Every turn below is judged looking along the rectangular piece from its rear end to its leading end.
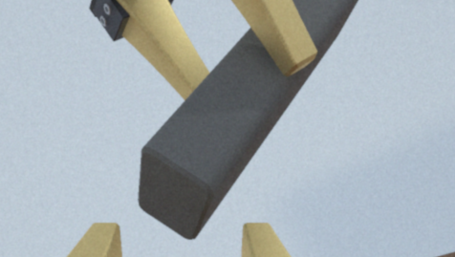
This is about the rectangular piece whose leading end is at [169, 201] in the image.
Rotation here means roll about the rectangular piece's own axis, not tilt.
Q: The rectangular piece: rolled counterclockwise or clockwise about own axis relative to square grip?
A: Clockwise

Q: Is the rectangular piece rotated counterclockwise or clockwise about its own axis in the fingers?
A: Clockwise
